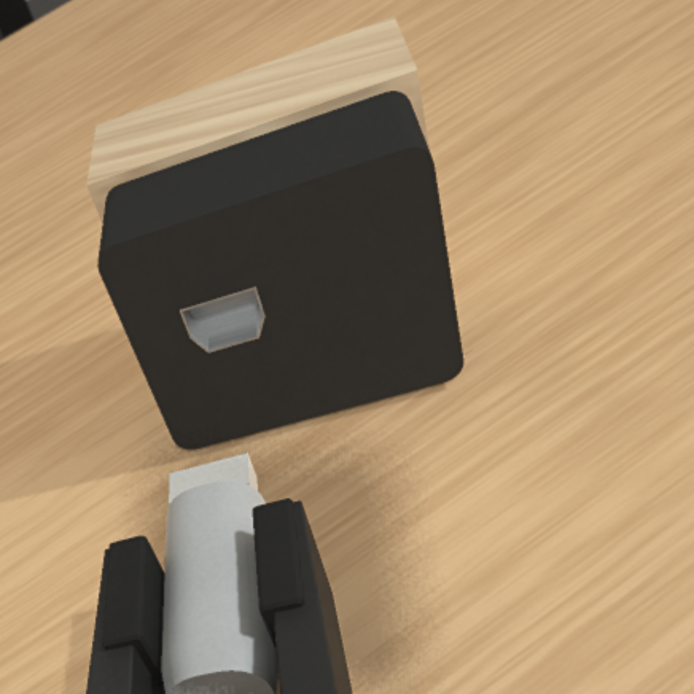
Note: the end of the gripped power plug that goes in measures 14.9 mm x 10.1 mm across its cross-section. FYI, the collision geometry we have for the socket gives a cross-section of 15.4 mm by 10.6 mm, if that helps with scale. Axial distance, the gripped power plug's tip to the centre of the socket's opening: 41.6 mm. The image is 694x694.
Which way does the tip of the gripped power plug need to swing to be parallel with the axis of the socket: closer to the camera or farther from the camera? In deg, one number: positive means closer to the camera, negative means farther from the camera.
0

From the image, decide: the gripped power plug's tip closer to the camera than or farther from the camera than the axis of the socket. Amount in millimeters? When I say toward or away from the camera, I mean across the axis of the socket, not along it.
7.9 mm farther

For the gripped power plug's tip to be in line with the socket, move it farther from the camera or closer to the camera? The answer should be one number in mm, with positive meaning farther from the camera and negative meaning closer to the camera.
-7.9

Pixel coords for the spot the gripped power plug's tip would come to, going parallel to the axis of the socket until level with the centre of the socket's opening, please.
[213, 355]

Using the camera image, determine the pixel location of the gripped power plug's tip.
[216, 482]

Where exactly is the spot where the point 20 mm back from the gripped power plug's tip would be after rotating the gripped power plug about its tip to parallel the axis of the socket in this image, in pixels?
[218, 558]

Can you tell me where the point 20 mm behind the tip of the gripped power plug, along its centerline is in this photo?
[218, 559]

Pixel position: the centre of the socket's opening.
[225, 322]

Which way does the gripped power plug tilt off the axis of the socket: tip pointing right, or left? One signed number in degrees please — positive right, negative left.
0

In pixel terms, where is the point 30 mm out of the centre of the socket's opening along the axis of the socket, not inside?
[229, 409]

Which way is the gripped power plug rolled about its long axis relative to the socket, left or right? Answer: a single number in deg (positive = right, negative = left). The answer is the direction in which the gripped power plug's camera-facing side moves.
0

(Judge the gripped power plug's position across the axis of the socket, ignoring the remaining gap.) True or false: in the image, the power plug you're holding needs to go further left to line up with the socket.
False

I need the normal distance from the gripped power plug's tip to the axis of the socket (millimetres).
8.4
